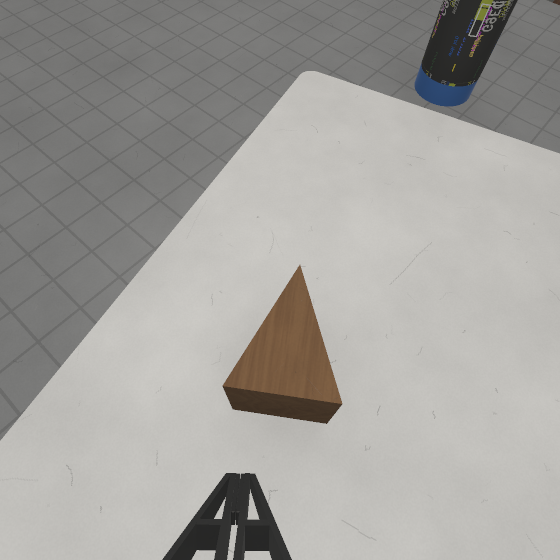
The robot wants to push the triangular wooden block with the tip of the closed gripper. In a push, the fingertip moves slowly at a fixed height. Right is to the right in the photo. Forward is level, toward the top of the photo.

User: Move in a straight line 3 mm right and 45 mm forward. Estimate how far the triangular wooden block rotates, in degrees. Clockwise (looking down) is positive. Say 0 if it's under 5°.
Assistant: 29

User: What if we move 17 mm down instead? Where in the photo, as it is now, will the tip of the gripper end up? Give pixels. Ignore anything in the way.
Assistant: (243, 480)

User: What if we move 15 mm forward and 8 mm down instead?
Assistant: (243, 433)

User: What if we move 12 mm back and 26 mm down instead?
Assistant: (243, 517)
